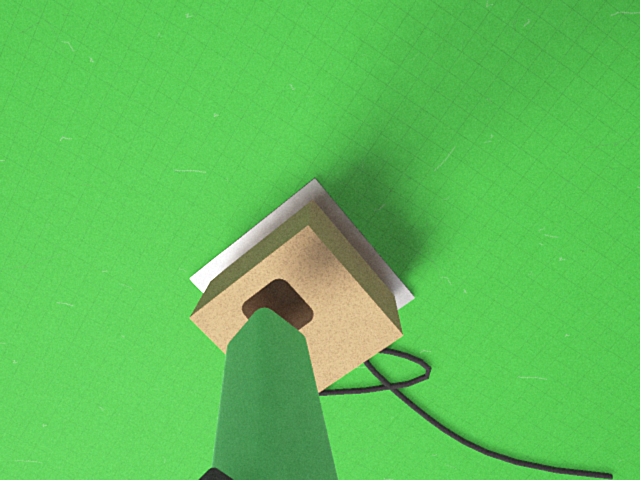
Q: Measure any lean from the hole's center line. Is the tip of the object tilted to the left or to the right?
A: The tip is tilted to the left.
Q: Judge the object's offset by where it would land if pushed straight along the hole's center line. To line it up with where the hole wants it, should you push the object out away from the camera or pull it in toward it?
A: Push out
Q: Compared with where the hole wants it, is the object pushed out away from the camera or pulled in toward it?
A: Pulled in
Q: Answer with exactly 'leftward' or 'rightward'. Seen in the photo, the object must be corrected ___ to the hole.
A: rightward
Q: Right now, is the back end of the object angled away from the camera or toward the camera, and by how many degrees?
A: Toward the camera, 9 degrees
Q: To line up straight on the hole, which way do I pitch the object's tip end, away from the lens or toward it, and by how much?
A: Toward the lens, 9°
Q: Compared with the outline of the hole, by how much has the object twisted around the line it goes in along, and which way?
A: Anticlockwise, 9°.
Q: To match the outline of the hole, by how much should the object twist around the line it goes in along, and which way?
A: Clockwise, 9°.
